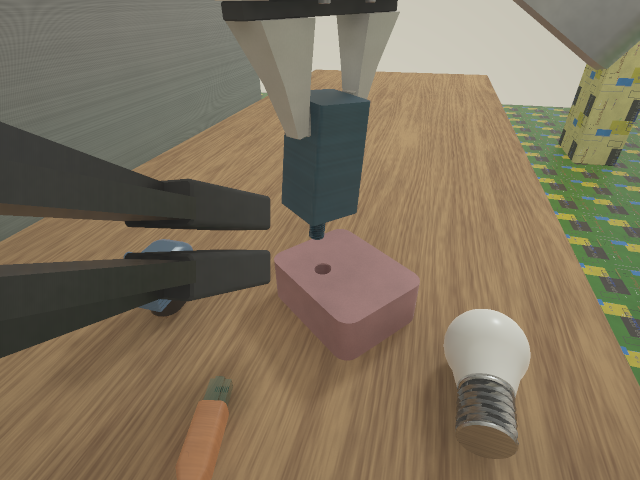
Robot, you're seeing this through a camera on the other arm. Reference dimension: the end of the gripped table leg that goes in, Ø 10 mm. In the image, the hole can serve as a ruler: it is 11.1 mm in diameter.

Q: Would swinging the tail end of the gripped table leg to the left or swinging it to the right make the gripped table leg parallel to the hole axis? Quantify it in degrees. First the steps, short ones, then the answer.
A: Leading end at (316,236)
50 mm back along its center line: (322,159)
If it were straight, that would be at (314,160)
The difference has a component of 8.1 px to the right
At about 1.81 px/mm, that's 8.1 / 1.81 = 4.5 mm
Its tail end leans asin(4.5 / 50) = 5° that way, so its leading end points to the left
=> Left, 5 degrees
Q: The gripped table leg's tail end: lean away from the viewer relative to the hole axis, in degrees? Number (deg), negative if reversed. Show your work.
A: If it were straight, the gripped table leg would be seen about 57° from end-on
It's seen about 58° from end-on
Its tail end leans 58 - 57 = 1° away from the viewer, so its leading end points toward the viewer
=> 1
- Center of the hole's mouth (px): (322,268)
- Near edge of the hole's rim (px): (322,273)
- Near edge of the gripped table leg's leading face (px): (316,240)
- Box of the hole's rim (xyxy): [314, 263, 330, 273]
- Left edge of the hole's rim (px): (314,268)
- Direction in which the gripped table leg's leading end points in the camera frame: [-0.07, 0.84, 0.54]
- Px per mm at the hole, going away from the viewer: 0.9
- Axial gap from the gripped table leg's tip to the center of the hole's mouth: 26.7 mm
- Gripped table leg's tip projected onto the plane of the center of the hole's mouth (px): (317,269)
